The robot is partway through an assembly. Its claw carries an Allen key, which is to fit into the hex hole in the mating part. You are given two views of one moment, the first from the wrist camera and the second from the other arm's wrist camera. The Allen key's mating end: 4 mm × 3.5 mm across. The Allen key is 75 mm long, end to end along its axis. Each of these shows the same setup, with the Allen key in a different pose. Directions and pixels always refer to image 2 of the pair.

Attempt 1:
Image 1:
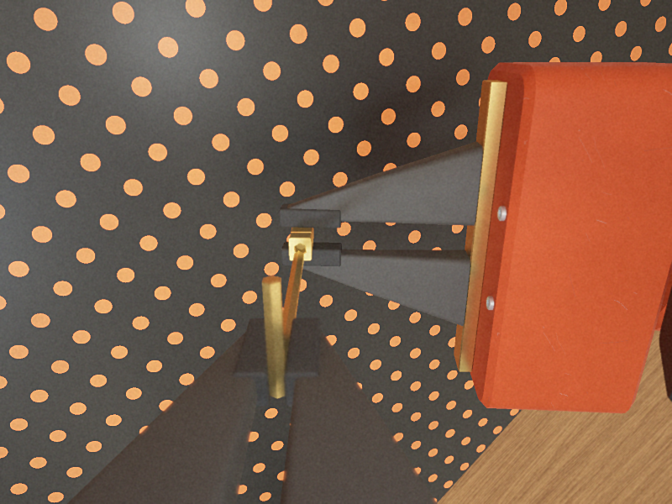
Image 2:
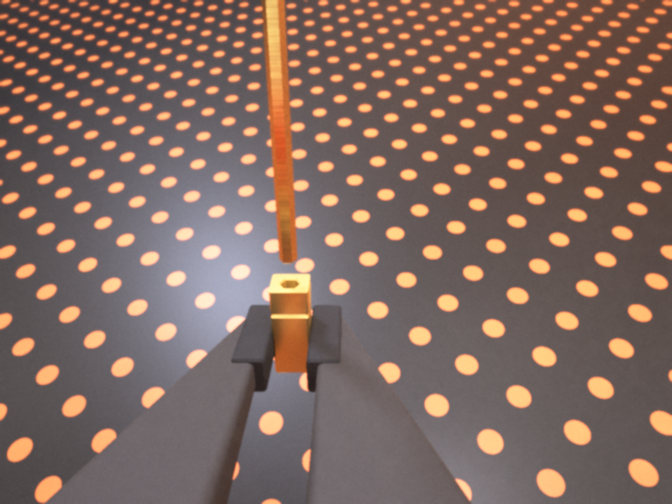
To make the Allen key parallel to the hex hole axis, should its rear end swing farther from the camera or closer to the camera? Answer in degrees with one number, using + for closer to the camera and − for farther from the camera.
0
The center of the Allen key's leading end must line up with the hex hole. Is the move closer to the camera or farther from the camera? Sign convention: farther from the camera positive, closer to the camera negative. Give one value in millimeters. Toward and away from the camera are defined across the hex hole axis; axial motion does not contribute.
0.0
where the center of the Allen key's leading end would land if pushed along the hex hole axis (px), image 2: (289, 283)
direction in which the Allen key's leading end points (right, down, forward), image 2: [0.01, 0.88, 0.47]
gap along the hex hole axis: 6.1 mm

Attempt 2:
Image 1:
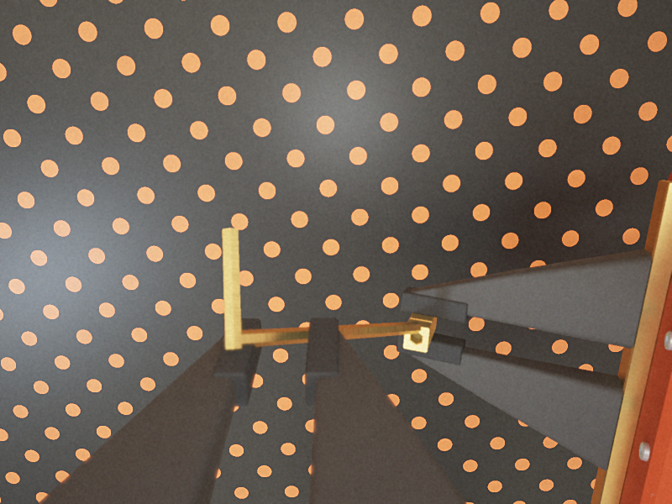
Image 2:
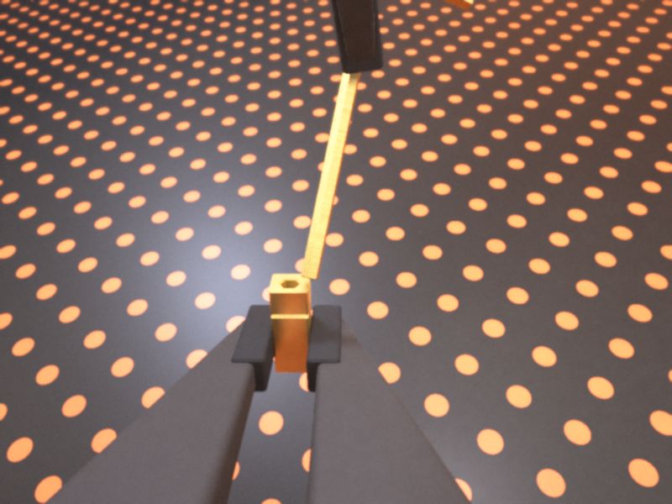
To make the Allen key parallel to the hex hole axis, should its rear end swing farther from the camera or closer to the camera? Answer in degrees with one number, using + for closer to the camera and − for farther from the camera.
+26
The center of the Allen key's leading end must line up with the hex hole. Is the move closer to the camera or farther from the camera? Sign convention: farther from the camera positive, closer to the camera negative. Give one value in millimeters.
+0.5
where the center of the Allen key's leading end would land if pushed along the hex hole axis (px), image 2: (309, 283)
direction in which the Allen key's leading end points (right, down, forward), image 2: [-0.20, 0.98, 0.02]
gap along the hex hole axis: 1.3 mm

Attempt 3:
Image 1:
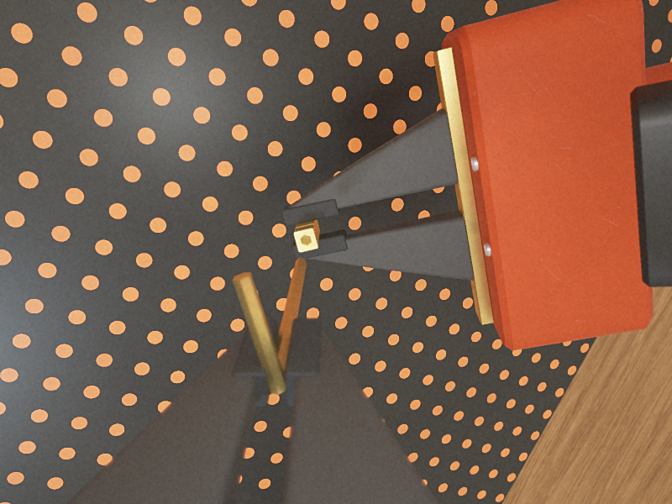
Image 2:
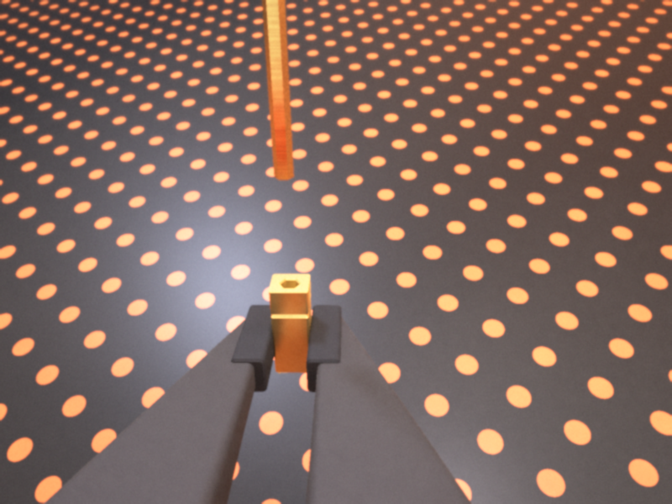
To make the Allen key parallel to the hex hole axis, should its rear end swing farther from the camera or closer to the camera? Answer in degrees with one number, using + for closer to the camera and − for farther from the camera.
0
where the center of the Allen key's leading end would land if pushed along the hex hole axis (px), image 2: (290, 283)
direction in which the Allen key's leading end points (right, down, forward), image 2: [0.01, 0.88, 0.47]
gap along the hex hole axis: 25.3 mm

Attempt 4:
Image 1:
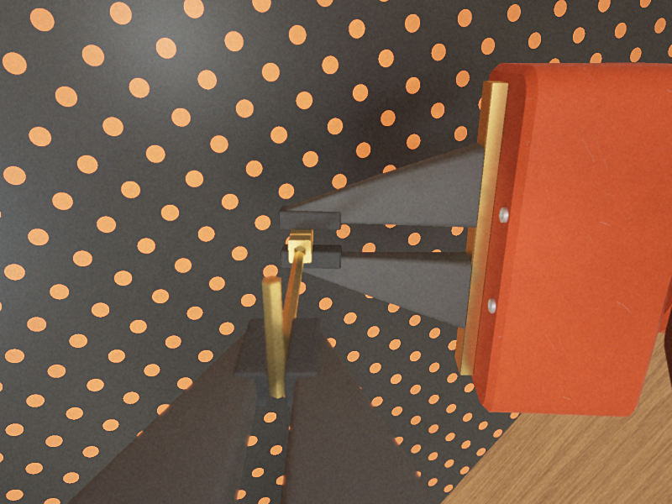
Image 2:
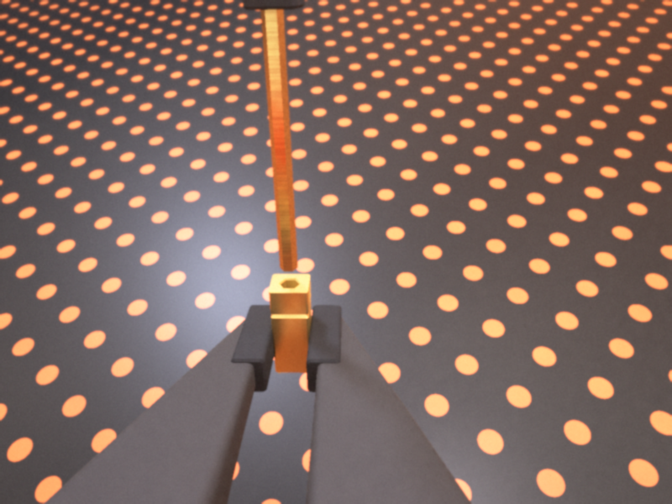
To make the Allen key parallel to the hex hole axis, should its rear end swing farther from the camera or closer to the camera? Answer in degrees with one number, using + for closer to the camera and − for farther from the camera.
0
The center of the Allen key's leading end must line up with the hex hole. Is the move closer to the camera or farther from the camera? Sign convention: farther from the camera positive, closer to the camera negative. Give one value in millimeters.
0.0
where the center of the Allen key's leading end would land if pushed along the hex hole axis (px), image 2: (289, 283)
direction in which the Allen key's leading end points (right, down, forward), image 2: [0.01, 0.89, 0.46]
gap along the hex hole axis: 3.9 mm

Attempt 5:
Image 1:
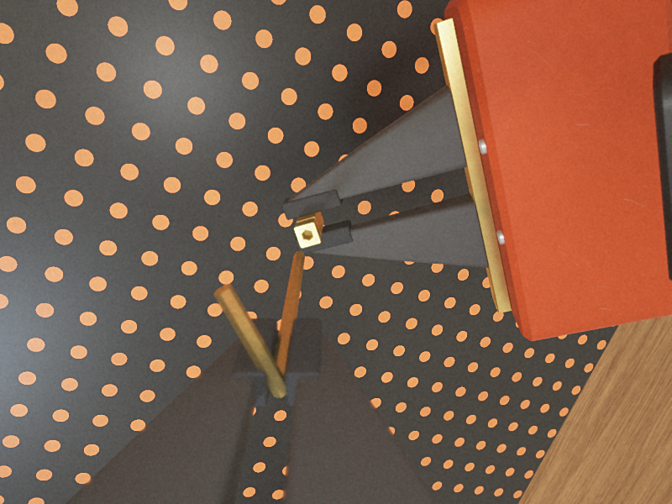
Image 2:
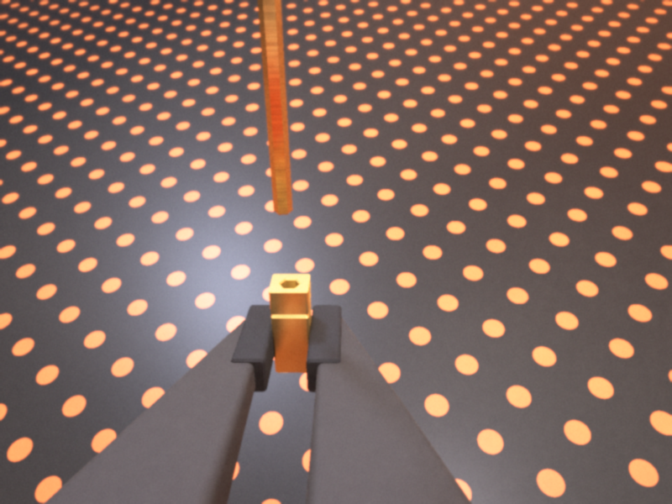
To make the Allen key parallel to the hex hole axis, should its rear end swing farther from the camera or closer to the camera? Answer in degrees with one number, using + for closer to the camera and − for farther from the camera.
-3
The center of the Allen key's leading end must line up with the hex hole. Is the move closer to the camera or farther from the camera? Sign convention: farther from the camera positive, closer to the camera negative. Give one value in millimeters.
-1.6
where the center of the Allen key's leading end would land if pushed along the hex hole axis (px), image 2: (287, 279)
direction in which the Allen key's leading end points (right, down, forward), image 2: [0.01, 0.86, 0.51]
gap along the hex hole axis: 17.1 mm

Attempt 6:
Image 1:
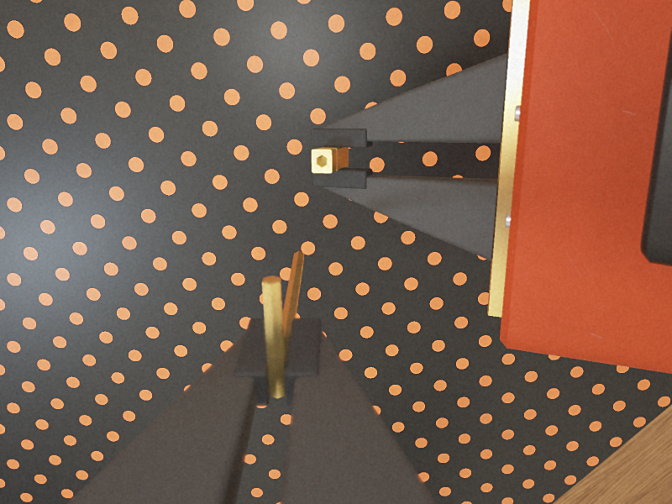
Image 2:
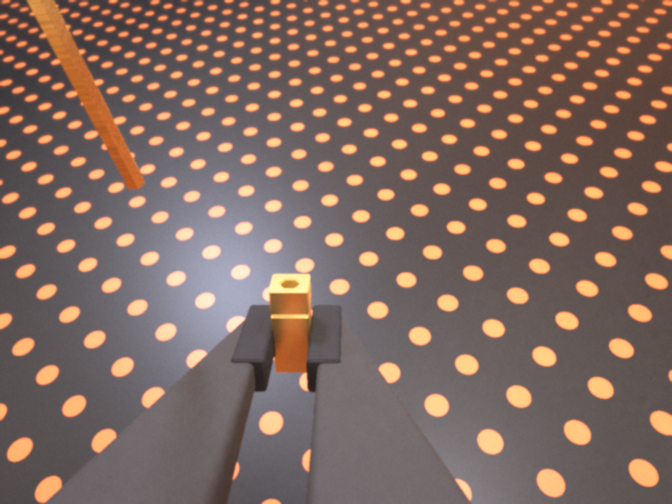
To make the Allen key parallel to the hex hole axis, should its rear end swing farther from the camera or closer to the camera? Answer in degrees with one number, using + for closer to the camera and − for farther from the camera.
-16
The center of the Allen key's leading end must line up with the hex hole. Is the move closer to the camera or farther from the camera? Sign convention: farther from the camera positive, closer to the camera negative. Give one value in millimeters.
-9.6
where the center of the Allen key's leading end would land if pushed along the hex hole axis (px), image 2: (156, 280)
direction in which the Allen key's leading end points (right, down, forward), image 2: [0.12, 0.69, 0.71]
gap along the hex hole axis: 23.5 mm
